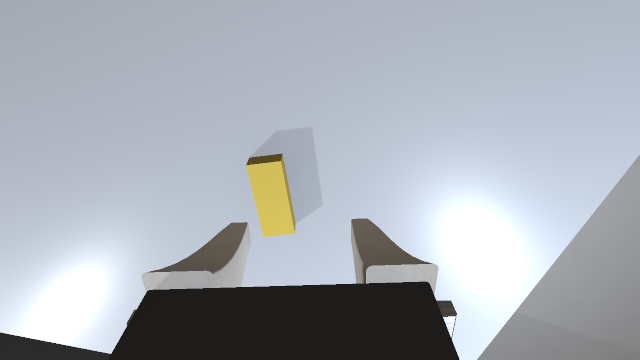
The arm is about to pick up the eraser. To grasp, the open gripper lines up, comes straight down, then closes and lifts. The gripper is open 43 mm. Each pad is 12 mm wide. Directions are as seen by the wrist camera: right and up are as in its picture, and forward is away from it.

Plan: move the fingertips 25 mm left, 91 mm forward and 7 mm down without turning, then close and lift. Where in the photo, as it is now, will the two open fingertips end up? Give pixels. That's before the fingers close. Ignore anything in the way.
(239, 222) and (303, 220)

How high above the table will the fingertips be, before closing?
9 mm

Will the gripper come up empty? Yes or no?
No
